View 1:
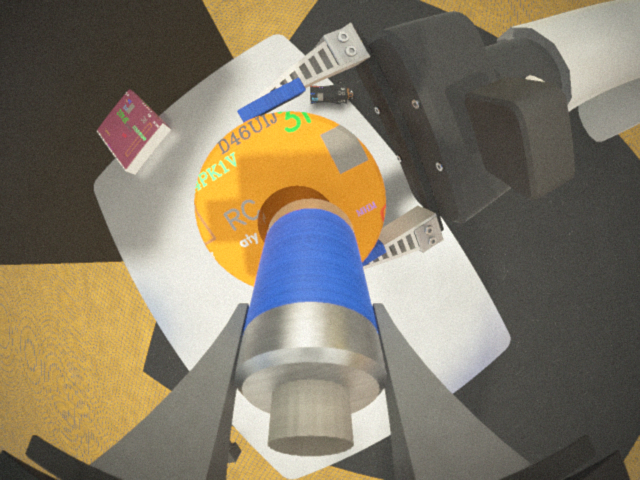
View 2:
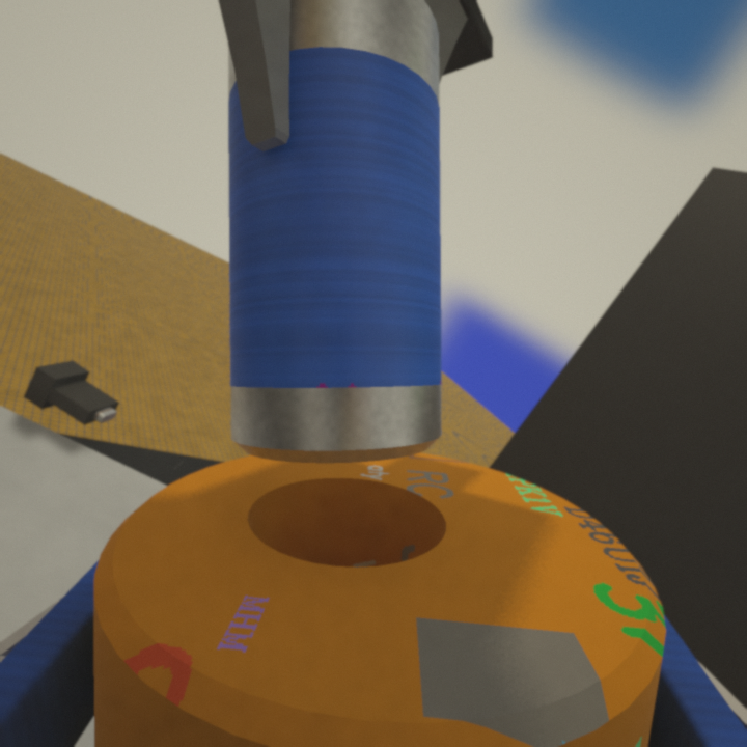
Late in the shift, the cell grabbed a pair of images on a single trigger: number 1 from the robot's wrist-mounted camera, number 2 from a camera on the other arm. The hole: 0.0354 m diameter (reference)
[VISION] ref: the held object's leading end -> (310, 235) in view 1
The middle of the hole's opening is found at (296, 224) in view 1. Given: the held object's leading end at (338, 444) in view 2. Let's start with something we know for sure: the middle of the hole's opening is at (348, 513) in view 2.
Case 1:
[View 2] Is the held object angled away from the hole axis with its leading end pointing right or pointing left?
Right
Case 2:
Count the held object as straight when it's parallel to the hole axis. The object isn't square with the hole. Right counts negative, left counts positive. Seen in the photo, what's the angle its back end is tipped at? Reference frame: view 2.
4.2°
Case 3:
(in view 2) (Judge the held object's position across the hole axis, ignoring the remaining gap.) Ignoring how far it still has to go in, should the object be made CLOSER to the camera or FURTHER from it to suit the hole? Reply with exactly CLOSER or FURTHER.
FURTHER
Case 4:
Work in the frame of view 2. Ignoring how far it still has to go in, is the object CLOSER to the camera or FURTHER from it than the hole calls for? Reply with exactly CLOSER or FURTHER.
CLOSER
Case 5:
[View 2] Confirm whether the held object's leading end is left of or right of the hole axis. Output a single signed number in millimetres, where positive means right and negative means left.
-2.5
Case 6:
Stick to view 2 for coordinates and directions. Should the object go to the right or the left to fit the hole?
It should go to the right.
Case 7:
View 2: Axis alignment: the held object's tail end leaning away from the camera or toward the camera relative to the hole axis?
Away
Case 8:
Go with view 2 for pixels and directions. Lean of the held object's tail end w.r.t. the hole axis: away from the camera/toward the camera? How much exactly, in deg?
Away, 7.2°
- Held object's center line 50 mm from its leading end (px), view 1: (310, 336)
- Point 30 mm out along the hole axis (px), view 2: (359, 348)
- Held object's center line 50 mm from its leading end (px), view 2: (336, 145)
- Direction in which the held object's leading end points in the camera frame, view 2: [0.01, 1.00, 0.00]
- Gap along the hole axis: 14.0 mm
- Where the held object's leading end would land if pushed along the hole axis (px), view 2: (333, 524)
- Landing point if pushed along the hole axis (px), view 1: (308, 223)
